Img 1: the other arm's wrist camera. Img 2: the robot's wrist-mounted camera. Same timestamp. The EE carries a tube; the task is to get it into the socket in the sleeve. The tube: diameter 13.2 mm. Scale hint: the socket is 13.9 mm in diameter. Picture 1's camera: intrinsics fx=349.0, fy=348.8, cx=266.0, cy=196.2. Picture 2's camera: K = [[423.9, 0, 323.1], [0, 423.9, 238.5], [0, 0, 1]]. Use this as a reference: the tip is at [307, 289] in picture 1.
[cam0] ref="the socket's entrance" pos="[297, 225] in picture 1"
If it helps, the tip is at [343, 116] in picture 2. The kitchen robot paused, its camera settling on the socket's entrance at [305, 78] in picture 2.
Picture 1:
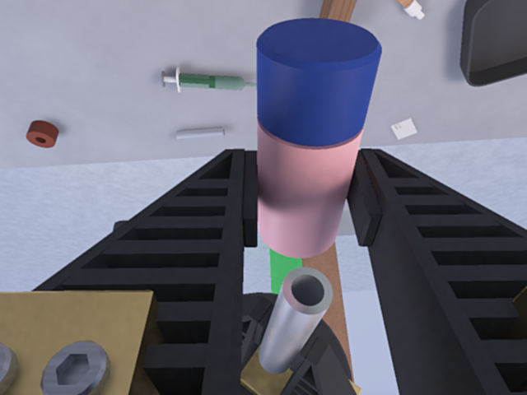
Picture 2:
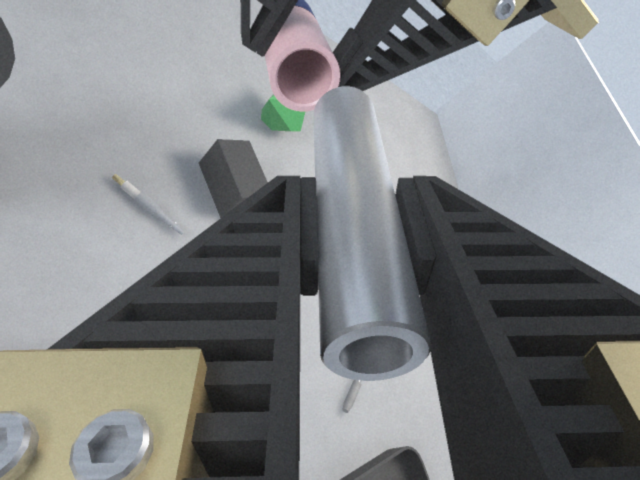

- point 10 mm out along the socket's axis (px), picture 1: [294, 251]
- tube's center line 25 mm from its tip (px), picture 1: [290, 324]
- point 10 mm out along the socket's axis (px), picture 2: [311, 97]
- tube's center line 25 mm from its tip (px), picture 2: [353, 187]
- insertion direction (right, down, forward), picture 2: [-0.17, -0.69, 0.70]
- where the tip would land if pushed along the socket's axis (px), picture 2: [326, 74]
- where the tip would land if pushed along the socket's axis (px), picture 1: [317, 238]

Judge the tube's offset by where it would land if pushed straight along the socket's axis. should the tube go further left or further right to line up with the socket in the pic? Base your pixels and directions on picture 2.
further left

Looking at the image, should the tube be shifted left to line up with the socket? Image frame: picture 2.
Yes

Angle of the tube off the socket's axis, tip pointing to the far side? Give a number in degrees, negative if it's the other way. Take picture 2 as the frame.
2.7

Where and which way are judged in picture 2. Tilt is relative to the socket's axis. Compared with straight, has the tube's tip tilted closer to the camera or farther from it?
Farther from the camera.

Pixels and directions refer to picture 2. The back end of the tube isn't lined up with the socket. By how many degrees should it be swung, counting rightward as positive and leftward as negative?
+7.6°

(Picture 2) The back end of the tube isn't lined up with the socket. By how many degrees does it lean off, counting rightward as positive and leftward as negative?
-7.6°
